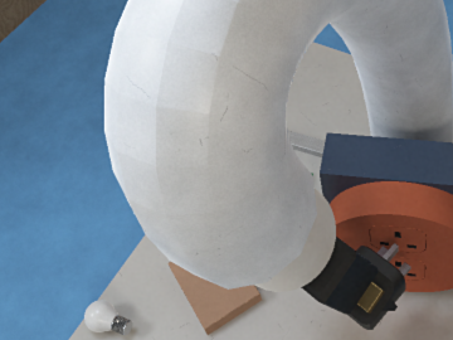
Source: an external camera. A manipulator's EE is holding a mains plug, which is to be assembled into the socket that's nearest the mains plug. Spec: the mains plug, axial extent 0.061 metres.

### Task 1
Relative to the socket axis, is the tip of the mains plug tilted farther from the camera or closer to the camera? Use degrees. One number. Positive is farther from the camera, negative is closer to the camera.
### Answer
-1.3
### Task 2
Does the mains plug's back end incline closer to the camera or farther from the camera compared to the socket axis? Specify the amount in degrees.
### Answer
1.3 deg farther
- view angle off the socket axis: 62.0 deg
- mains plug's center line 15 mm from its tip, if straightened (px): (395, 268)
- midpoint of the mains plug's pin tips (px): (396, 251)
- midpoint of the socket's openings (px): (397, 239)
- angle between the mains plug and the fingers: 69.0 deg
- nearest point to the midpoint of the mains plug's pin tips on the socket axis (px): (396, 249)
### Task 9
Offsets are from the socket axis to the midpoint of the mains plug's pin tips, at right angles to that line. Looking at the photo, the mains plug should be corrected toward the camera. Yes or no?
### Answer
Yes
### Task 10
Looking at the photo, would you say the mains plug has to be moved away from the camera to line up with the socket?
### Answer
No
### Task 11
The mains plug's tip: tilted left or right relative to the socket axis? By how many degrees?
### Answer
32.5 deg right
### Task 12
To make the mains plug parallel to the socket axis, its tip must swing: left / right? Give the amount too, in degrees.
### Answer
32.5 deg left
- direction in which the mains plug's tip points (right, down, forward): [0.67, -0.58, 0.47]
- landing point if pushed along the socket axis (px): (397, 241)
